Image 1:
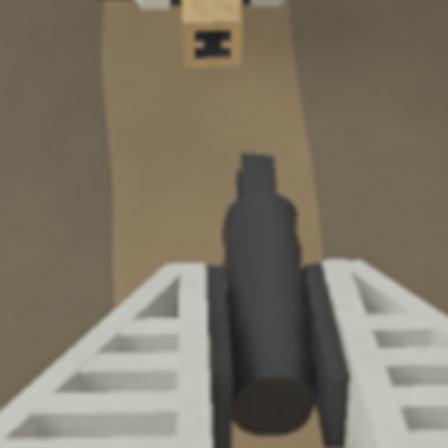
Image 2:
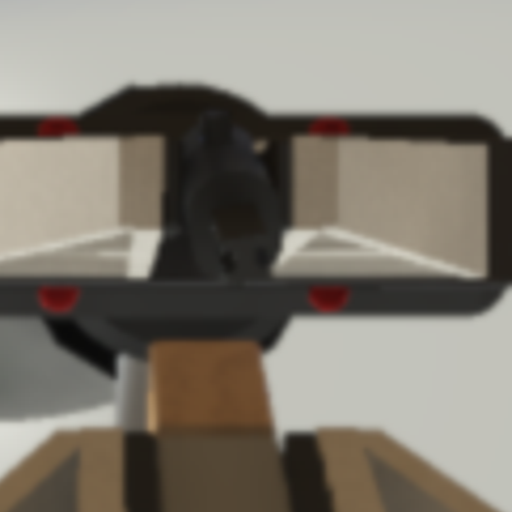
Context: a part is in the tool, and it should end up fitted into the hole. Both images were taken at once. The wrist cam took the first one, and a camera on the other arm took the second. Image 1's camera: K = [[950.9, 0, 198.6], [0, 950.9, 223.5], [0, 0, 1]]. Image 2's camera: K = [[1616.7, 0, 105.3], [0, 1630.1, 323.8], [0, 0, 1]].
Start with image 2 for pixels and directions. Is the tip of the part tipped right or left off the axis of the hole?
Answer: right

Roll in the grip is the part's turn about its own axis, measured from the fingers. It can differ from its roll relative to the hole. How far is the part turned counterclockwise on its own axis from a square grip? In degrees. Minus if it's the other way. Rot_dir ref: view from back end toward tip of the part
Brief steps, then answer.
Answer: Across its tip, its midline runs from (222, 263) to (270, 256)
Square in the fingers, that would run from (221, 259) to (270, 259)
So it's rolled about 9° clockwise
Answer: -9

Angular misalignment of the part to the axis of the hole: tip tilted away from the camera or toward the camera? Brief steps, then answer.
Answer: Tip at (246, 259)
30 mm back along its center line: (219, 175)
If it were straight, that would be at (221, 131)
The difference has a component of 41.7 px away from the camera
At about 9.95 px/mm, that's 41.7 / 9.95 = 4.2 mm
Its back end leans asin(4.2 / 30) = 8° that way, so its tip points toward the camera
Answer: toward

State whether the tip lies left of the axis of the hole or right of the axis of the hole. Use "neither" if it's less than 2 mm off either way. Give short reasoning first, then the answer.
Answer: Tip at (246, 259), hole at (204, 392)
Gap along the axis ≈ 19.8 mm
Pushed straight in, it lands at (269, 379)
Its miss has a component of 66.2 px right
Scale that way ≈ 14.89 px/mm
Offset = 66.2 / 14.89 = 4.4 mm
Answer: right

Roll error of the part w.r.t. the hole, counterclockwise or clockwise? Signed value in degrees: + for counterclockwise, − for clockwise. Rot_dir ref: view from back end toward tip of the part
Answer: -9

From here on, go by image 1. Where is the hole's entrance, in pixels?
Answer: (212, 44)

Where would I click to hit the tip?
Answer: (254, 166)

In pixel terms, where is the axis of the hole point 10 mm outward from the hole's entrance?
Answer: (214, 100)

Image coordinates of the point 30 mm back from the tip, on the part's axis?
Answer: (271, 376)

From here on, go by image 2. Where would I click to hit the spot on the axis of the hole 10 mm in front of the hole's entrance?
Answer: (196, 326)

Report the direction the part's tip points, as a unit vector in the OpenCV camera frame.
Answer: [0.00, 0.30, -0.95]

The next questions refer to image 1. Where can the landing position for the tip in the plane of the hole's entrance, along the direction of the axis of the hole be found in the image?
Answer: (246, 50)
